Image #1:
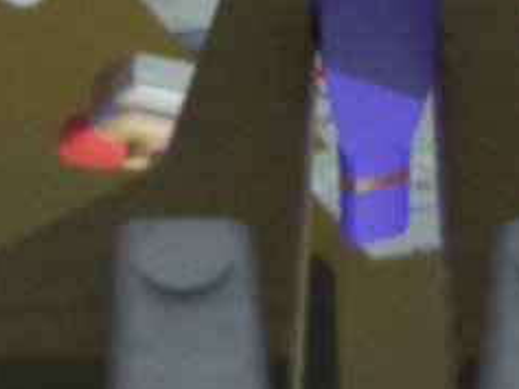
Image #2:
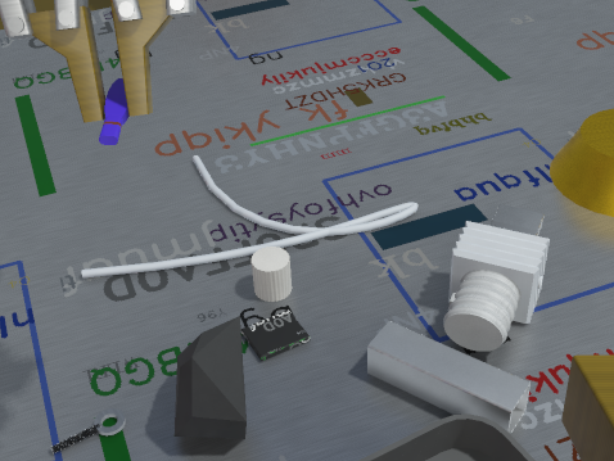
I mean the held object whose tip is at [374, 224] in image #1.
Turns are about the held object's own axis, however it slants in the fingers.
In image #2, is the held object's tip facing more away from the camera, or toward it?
Toward

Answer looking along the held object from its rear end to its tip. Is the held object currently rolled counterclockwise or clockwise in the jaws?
Counterclockwise

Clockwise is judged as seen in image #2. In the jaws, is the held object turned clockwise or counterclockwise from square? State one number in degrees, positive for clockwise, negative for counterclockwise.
11.8

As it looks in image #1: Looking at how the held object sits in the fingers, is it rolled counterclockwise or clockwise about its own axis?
Counterclockwise
